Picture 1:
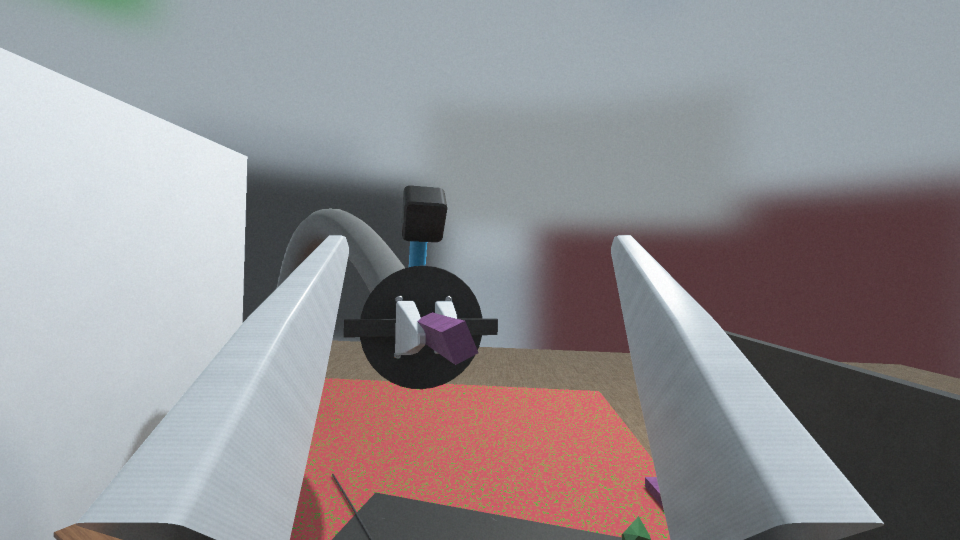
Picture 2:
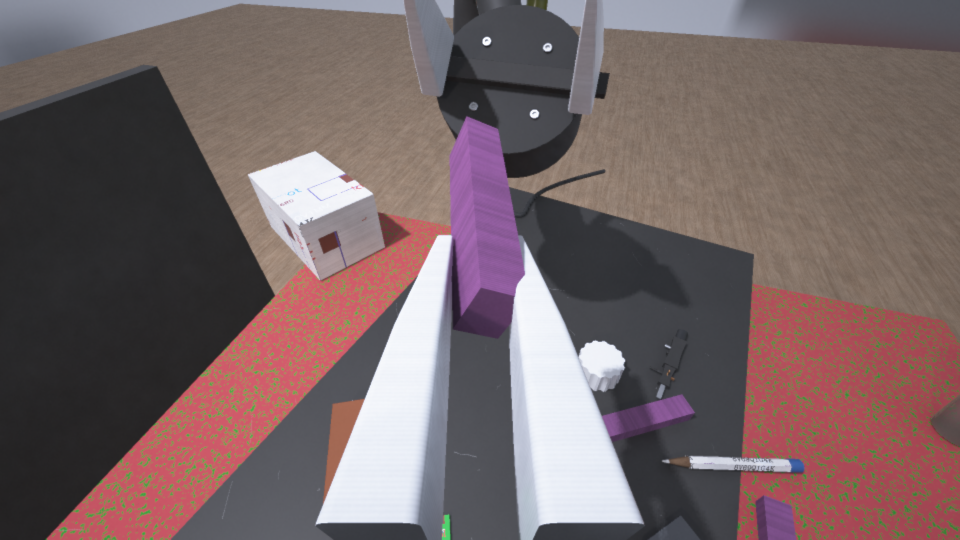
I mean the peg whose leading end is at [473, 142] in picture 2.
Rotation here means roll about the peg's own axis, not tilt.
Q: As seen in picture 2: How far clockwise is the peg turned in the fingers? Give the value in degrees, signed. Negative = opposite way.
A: 24
